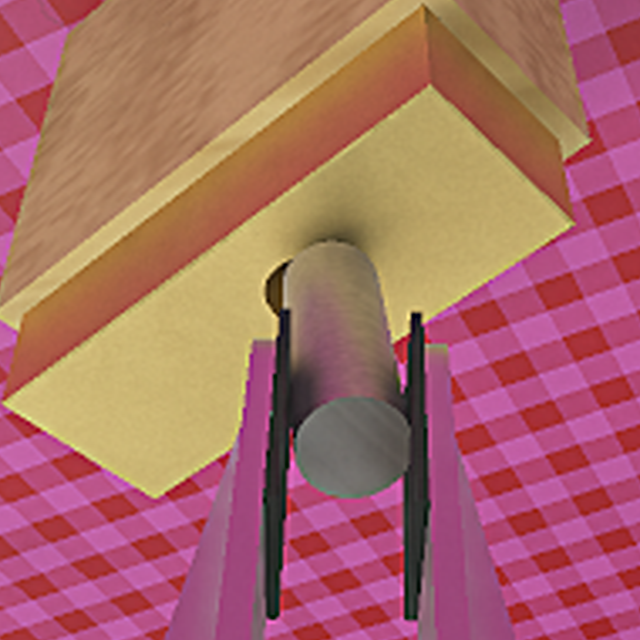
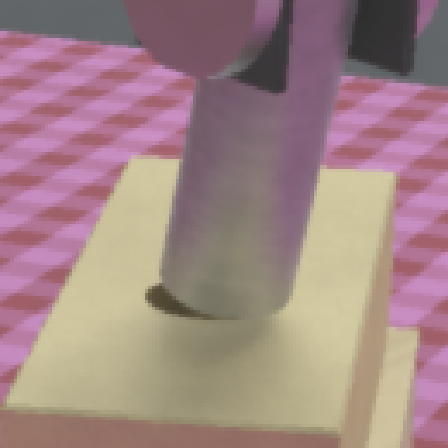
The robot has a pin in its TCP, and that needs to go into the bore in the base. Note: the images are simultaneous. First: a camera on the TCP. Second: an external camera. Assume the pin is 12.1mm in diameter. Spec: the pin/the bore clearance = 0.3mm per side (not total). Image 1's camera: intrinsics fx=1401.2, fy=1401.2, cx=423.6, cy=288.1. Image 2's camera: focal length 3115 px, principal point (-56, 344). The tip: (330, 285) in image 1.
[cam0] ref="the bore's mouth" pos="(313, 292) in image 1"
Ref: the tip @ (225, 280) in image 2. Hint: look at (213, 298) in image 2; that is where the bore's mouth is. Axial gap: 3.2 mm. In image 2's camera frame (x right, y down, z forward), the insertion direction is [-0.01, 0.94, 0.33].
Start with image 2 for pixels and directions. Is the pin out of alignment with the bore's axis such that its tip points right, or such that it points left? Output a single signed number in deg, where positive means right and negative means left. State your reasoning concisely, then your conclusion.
Tip at (225, 280)
10 mm back along its center line: (245, 186)
If it were straight, that would be at (230, 173)
The difference has a component of 15.8 px right
At about 11.38 px/mm, that's 15.8 / 11.38 = 1.4 mm
Its rear end leans asin(1.4 / 10) = 8° that way, so its tip points left
Answer: -8

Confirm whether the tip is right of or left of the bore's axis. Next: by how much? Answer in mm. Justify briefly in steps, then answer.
Tip at (225, 280), bore at (213, 298)
Gap along the axis ≈ 3.2 mm
Pushed straight in, it lands at (224, 314)
Its miss has a component of 11.4 px right
Scale that way ≈ 11.06 px/mm
Offset = 11.4 / 11.06 = 1.0 mm
Answer: right, 1.0 mm

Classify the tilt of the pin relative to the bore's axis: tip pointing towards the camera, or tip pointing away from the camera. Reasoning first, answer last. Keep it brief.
If it were straight, the pin would be seen about 72° from end-on
It's seen about 57° from end-on
Its rear end leans 72 - 57 = 15° towards the camera, so its tip points away from the camera
Answer: away

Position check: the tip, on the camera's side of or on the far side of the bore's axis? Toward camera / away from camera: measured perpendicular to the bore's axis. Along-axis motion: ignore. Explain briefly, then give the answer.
Image 2: tip at (225, 280), bore at (213, 298)
Image 1: tip at (330, 285), bore at (313, 292)
Let g be the gap along the axis, d the offset away from image 2's camera, and s the offset to the right in image 2
s ≈ 1.0 mm
In image 2 it looks 1.6 mm out along the axis: 0.95 g + 0.32 d = 1.6
In image 1 it looks 2.1 mm across the axis (right is positive): -0.64 d - 0.77 s = 2.1
Solving: g = 3.2 mm, d = -4.5 mm
Answer: camera's side
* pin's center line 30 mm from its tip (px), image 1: (348, 406)
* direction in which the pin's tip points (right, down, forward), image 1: [-0.12, -0.43, 0.90]
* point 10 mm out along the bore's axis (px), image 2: (217, 193)
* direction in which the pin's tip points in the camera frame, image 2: [-0.12, 0.81, 0.57]
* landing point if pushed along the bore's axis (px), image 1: (330, 269)
